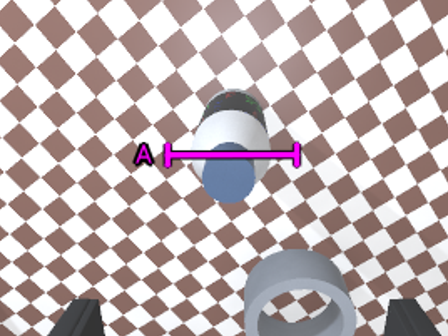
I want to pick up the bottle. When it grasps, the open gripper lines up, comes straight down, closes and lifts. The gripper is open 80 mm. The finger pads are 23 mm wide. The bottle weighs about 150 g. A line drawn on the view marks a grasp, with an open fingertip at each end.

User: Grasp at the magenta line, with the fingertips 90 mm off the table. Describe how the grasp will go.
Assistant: It's held firmly, and lifts cleanly.
